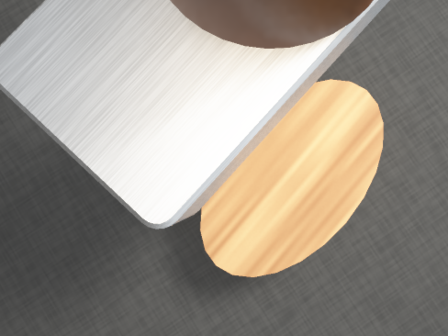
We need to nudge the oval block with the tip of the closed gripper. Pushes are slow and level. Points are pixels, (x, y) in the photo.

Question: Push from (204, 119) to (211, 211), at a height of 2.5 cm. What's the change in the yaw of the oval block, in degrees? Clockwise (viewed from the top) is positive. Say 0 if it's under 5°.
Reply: -17
